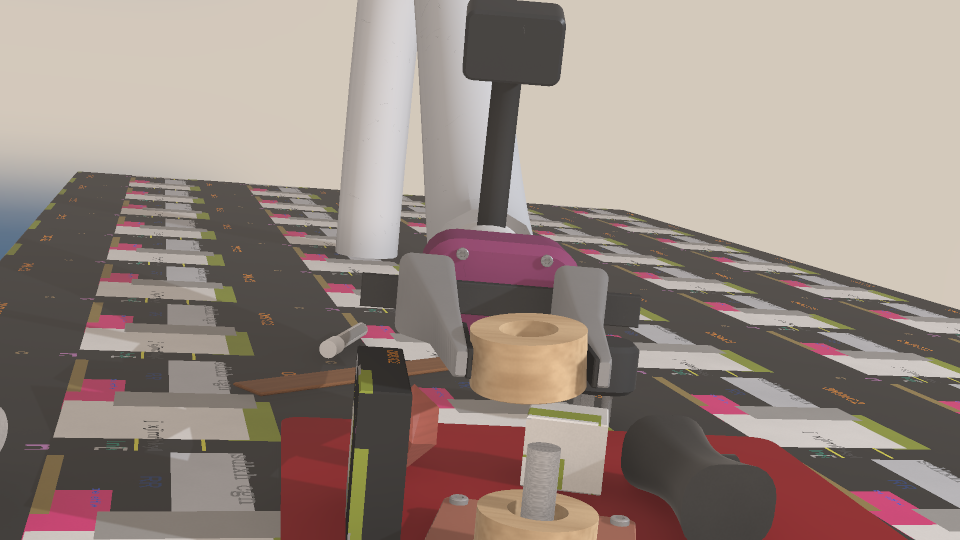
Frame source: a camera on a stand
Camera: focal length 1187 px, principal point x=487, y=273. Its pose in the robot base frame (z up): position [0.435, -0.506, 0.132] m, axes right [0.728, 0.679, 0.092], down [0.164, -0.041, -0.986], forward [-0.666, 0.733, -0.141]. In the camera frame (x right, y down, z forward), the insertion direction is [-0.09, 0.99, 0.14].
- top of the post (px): x=544, y=447
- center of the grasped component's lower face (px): x=527, y=385
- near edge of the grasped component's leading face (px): x=525, y=404
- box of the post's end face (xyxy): [527, 442, 561, 452]
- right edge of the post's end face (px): x=561, y=449
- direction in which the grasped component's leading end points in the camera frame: [-0.01, 0.97, 0.23]
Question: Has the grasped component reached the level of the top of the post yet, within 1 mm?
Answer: no
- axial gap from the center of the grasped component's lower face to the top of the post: 12.9 mm
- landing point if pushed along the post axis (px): x=523, y=424
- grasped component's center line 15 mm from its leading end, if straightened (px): x=532, y=338
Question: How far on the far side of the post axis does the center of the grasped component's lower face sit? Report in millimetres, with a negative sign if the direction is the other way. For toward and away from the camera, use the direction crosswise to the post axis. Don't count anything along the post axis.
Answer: 22.3
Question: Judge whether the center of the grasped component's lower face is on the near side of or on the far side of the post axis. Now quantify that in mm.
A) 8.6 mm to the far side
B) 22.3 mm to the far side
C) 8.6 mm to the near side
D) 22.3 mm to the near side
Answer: B
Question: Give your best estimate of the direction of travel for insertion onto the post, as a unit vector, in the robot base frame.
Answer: [0.00, 0.00, -1.00]
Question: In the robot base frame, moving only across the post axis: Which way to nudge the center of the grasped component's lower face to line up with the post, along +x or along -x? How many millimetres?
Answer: +x, 19.4 mm
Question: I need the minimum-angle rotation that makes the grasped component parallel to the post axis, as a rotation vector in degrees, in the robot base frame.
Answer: [-7, 0, 0]
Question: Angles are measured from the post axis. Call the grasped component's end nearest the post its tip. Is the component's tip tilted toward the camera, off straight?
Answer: No.
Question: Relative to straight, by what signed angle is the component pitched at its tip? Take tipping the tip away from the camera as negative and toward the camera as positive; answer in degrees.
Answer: -6°
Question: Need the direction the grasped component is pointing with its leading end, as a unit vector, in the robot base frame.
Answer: [0.00, 0.13, -0.99]
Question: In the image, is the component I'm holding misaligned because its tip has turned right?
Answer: Yes
